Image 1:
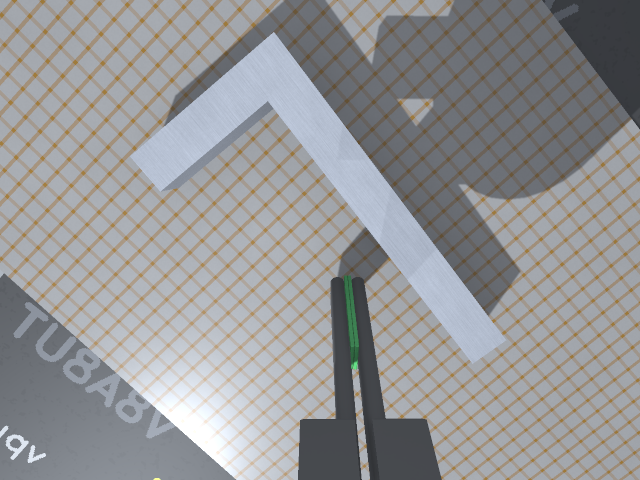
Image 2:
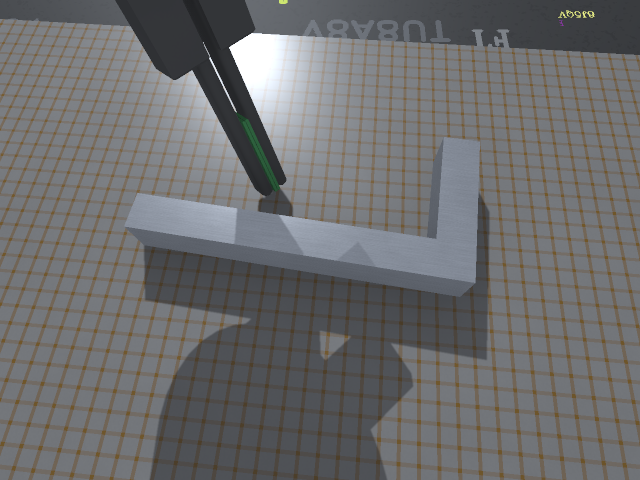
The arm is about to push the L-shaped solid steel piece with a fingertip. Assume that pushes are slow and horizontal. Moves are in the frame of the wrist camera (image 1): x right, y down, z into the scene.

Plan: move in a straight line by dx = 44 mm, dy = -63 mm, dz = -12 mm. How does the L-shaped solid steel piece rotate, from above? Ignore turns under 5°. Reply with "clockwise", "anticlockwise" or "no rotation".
anticlockwise

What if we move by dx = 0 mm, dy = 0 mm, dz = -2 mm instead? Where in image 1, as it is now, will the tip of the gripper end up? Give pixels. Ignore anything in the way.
(347, 286)
